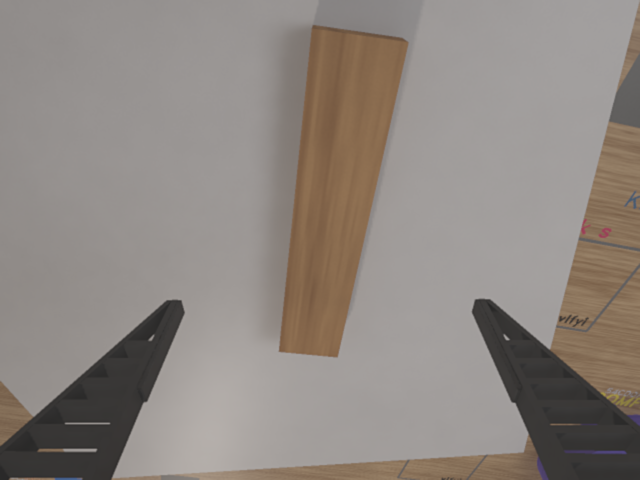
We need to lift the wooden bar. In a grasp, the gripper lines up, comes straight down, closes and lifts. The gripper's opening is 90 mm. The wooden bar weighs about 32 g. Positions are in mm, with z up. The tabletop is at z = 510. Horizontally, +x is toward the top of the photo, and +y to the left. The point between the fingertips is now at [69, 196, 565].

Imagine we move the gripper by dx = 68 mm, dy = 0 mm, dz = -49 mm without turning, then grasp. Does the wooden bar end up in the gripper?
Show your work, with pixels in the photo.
Open fingertips: [191, 45] and [471, 41]
Their height above the table: 6 mm
Way in: clear.
The fingers overlap it by 6 mm from their tips.
Width at the pads: 29 mm
Once gripped, the pads press on it head-on.
Weight: about 32 g
Center of mass: [327, 226], 70 mm horizontally from the middle of where it's gripped
The pads can hold that.
Answer: Yes.
